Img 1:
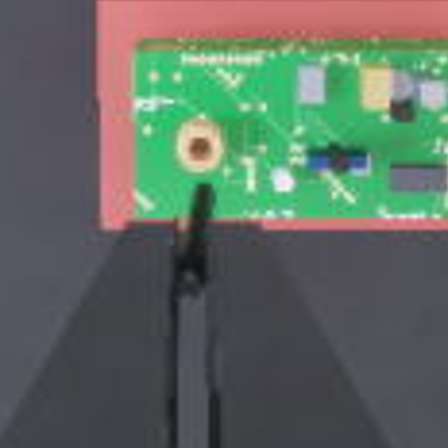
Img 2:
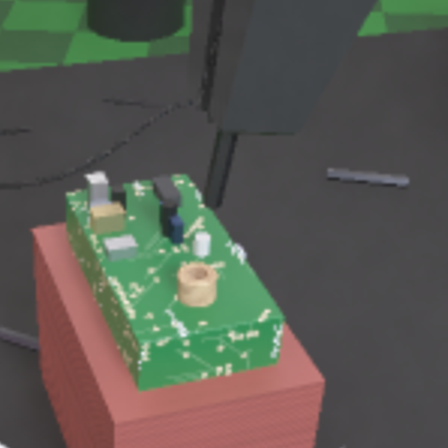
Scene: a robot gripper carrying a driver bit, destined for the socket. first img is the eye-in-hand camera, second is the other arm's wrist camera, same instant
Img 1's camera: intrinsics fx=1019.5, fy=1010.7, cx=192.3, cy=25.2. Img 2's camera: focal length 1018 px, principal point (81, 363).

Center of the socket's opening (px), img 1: (200, 149)
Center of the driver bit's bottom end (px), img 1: (204, 191)
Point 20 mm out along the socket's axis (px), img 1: (201, 184)
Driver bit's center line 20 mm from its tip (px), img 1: (195, 249)
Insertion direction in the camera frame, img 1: [0.00, -0.17, 0.99]
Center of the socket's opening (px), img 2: (197, 273)
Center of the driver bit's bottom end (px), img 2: (211, 205)
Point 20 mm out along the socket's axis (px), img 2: (202, 194)
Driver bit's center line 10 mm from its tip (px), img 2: (220, 164)
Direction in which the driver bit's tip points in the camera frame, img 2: [-0.11, 0.73, 0.68]
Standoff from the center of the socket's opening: 16.6 mm
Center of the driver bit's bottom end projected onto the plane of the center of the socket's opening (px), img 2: (206, 269)
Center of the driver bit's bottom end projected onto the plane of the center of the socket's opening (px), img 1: (203, 161)
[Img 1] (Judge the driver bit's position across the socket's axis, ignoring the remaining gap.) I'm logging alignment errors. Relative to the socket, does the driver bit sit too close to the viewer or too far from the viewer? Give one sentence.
It sits too far from the viewer.
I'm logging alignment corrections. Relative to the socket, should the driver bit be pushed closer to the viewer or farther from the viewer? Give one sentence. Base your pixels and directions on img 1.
It should be pushed closer to the viewer.
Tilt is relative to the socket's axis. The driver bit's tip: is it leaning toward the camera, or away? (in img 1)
toward
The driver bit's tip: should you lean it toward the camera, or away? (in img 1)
away
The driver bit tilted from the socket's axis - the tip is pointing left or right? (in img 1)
Right
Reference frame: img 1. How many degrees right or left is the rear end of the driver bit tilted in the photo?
5° left.
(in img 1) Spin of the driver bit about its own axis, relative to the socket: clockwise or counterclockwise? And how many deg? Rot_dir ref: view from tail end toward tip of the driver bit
Can't tell exactly from this view: somewhere between 35° clockwise and 5° counterclockwise. I'd look again from closer, or from another side.
